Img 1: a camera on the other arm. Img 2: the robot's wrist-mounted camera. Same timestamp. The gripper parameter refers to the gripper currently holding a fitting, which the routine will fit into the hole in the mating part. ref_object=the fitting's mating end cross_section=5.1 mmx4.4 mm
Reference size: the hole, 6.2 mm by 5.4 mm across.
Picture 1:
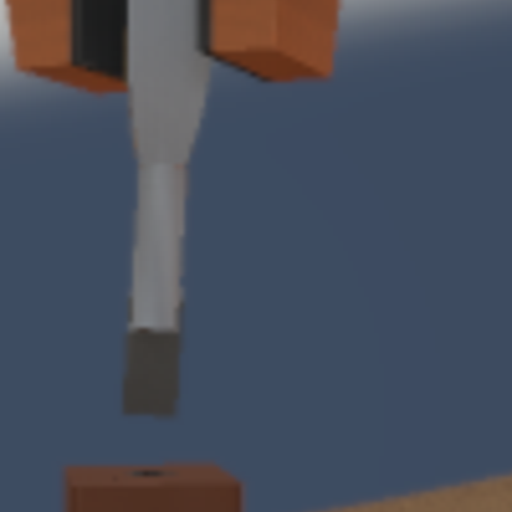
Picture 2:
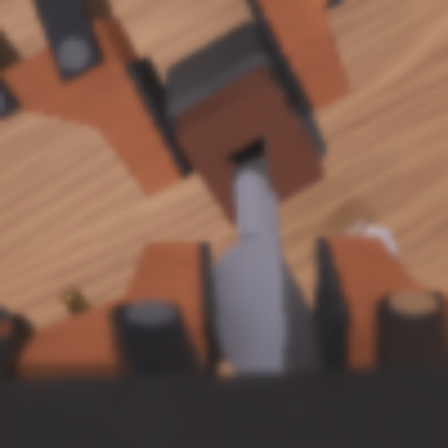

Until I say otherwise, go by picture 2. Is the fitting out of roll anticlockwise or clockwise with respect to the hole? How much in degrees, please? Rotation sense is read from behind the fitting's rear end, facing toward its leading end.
Can't tell exactly from this view: probably between 32 degrees clockwise and 1 degree clockwise. I'd look again from closer, or from another side.
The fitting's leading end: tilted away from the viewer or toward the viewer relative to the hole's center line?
Toward
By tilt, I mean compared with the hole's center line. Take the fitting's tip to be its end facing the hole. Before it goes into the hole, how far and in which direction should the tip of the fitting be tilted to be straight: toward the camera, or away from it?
5° away from the camera
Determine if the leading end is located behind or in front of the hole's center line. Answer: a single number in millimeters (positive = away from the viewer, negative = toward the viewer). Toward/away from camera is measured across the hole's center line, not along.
-0.2
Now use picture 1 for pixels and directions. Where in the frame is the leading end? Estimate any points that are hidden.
[149, 415]
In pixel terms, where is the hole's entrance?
[148, 474]
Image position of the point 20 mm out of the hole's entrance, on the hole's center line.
[147, 262]
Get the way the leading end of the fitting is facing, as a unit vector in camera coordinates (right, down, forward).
[-0.06, 1.00, 0.00]
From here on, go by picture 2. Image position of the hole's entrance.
[251, 157]
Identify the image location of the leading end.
[253, 170]
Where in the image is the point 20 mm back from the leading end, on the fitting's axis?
[260, 243]
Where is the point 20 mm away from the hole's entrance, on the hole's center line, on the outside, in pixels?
[262, 212]
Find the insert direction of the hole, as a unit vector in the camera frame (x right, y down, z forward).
[-0.01, -0.31, 0.95]
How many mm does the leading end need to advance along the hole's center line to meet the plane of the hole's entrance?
5.6 mm
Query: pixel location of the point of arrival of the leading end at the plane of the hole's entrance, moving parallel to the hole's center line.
[250, 156]
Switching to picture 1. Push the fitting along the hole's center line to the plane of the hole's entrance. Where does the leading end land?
[149, 474]
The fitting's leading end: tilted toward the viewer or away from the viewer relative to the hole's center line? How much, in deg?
4 degrees toward
